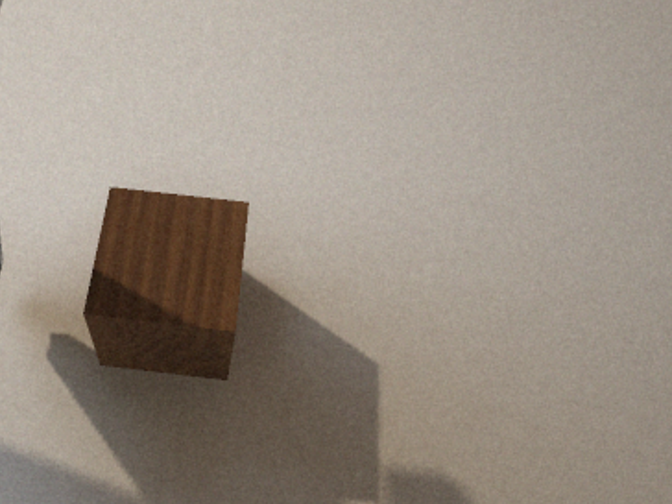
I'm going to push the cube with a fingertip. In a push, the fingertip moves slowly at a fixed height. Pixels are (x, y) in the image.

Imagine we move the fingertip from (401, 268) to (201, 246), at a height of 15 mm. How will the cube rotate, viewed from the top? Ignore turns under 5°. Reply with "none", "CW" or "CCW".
CCW
